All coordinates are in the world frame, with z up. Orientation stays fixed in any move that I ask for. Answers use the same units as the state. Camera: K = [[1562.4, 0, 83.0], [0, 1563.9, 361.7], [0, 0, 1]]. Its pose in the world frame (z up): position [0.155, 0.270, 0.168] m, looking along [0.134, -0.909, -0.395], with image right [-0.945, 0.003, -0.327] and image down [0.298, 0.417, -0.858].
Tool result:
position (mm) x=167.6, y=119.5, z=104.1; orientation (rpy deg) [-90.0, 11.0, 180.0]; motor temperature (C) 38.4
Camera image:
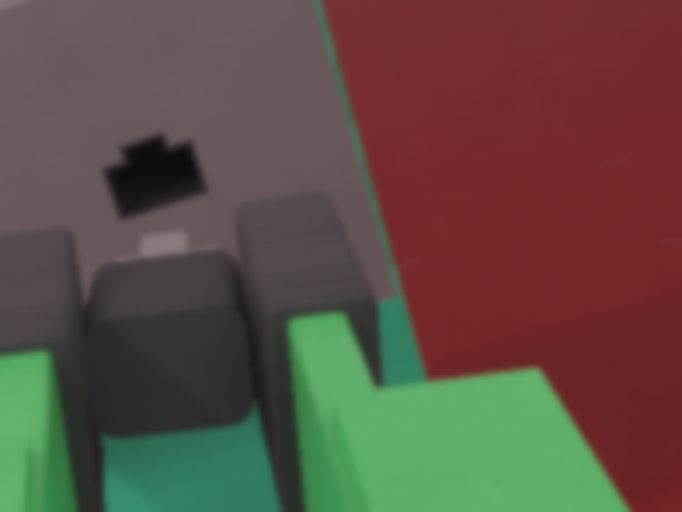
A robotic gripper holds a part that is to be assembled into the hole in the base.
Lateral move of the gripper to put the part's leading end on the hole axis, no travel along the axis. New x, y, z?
x=167.6, y=119.5, z=104.0
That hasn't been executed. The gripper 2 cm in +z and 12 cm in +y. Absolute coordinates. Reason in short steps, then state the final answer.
Now at x=167.6, y=119.5, z=104.1
Move by x=0.0, y=120.0, z=20.0
x: 167.6 + 0.0 = 167.6
y: 119.5 + 120.0 = 239.5
z: 104.1 + 20.0 = 124.1
=> x=167.6, y=239.5, z=124.1
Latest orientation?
[-90.0, 11.0, 180.0]
